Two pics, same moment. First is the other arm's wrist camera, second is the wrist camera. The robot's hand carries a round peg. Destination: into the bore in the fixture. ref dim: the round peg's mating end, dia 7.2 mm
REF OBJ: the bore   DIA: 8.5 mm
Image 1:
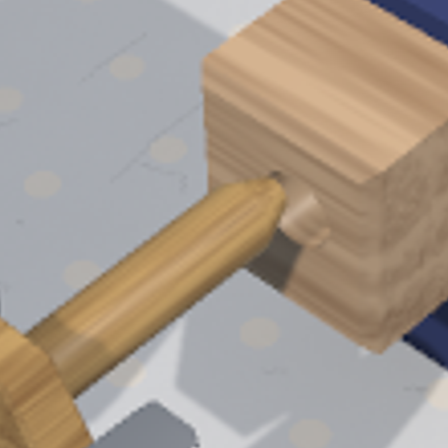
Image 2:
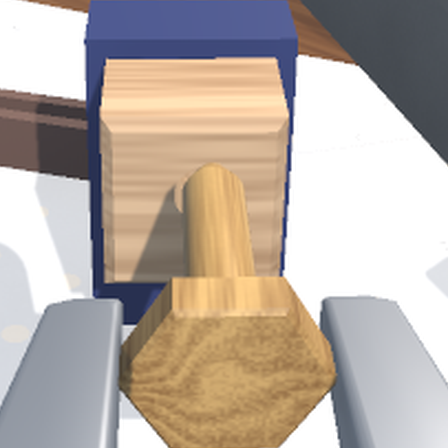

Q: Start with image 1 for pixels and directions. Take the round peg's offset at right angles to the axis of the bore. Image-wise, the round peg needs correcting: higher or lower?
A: Lower

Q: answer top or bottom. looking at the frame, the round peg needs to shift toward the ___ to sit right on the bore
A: bottom

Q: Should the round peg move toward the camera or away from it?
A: away

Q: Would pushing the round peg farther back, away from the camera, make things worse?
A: No
